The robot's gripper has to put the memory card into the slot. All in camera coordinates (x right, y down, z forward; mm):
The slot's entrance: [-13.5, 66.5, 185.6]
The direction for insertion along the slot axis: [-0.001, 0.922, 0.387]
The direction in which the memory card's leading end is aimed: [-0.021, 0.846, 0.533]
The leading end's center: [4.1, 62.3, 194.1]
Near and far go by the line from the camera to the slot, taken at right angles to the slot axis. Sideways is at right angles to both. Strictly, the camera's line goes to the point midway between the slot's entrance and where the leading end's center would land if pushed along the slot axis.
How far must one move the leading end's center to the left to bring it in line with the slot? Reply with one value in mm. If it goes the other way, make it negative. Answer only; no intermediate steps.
+17.8
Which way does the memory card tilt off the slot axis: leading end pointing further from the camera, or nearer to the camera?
Further
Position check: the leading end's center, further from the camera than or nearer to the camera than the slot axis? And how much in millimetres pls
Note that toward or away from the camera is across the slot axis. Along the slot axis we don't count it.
Further, 8.9 mm
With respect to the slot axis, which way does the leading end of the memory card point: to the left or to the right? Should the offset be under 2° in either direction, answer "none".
none
